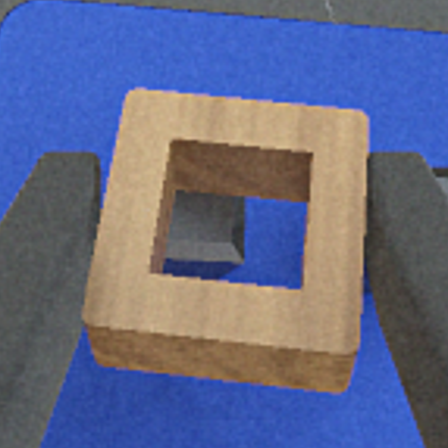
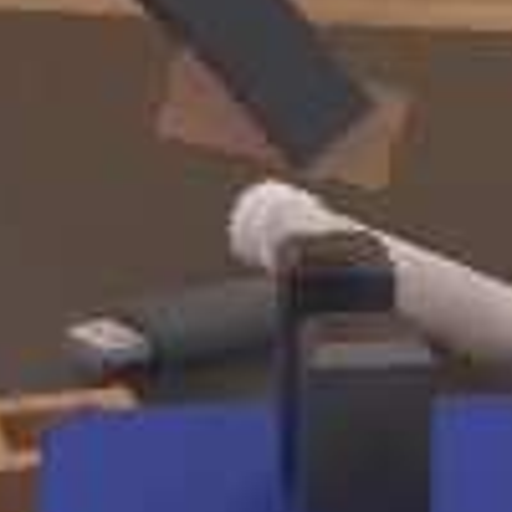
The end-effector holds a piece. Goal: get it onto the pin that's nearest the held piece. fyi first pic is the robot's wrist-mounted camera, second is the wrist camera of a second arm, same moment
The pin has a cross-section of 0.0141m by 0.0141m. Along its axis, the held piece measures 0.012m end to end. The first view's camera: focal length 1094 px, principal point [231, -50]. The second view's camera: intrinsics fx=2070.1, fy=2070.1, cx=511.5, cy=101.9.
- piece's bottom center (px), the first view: [233, 258]
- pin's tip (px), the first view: [194, 201]
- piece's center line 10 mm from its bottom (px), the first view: [233, 220]
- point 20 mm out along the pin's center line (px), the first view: [221, 168]
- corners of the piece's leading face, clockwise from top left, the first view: [134, 141], [359, 163], [348, 395], [91, 366]
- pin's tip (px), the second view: [336, 242]
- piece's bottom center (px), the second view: [271, 159]
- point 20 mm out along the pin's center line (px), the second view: [338, 90]
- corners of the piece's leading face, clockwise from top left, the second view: [155, 134], [170, 127], [374, 182], [382, 195]
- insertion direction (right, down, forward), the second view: [-0.03, 0.97, 0.23]
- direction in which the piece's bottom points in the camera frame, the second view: [-0.26, 0.97, -0.01]
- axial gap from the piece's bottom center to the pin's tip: 12 mm
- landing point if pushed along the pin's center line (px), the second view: [270, 251]
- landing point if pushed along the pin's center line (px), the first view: [216, 271]

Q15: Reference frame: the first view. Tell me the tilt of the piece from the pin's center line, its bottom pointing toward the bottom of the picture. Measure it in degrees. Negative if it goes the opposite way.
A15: 16

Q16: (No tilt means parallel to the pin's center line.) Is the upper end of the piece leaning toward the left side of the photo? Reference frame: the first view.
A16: Yes

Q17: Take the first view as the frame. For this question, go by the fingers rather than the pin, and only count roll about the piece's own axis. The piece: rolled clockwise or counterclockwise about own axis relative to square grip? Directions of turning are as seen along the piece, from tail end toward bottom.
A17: clockwise

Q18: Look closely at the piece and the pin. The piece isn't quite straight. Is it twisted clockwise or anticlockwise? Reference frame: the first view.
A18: clockwise

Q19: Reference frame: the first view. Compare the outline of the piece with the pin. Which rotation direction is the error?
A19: Clockwise

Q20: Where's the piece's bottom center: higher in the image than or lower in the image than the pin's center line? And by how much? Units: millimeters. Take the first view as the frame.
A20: 9 mm lower

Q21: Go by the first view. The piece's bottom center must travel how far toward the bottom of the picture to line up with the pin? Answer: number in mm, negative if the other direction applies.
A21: -9

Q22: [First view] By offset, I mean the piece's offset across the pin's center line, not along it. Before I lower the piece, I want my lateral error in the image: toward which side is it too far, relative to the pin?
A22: The right.

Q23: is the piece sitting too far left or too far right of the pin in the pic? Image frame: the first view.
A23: too far right
